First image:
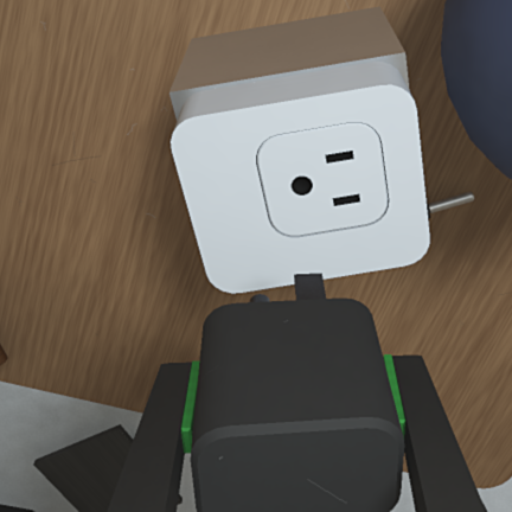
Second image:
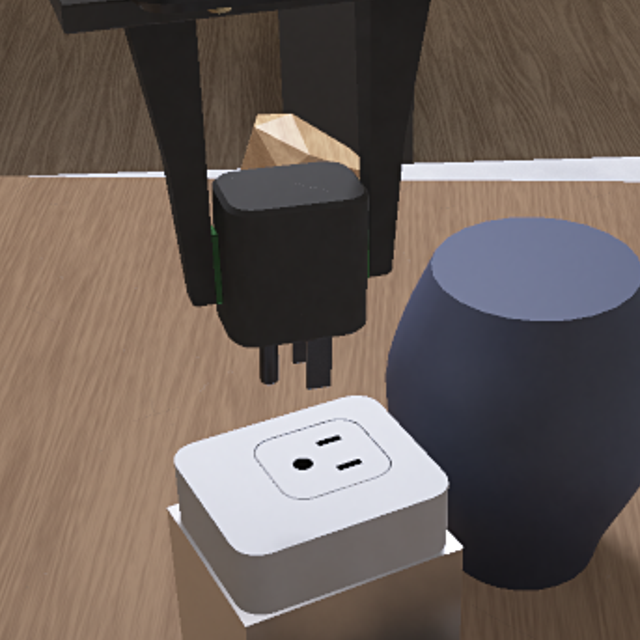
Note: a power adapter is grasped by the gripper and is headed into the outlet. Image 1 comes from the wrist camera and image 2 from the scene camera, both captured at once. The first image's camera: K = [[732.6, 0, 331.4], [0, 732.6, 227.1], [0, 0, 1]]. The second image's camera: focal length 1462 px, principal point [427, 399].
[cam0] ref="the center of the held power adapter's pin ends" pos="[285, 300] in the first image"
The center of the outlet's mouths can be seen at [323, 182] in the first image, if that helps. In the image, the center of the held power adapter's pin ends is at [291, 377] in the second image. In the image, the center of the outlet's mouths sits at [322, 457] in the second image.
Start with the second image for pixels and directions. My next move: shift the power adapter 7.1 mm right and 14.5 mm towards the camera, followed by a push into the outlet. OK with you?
No. That move goes the wrong way. Turn the power adapter 9° counterclockwise, as seen from its tail end. Shift the power adapter 7.1 mm right and 14.5 mm away from the camera. Then push it straight in.
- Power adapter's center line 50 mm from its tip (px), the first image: [298, 467]
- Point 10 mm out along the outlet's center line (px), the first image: [326, 199]
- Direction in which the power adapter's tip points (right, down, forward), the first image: [-0.10, -0.47, 0.88]
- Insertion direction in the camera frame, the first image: [-0.06, -0.48, 0.88]
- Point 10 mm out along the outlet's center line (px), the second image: [321, 428]
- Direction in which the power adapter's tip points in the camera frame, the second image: [-0.04, 0.84, 0.55]
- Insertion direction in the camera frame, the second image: [-0.01, 0.82, 0.57]
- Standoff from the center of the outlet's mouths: 36.6 mm
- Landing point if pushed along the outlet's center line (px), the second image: [297, 491]
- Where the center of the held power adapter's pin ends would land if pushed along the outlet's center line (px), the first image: [284, 223]
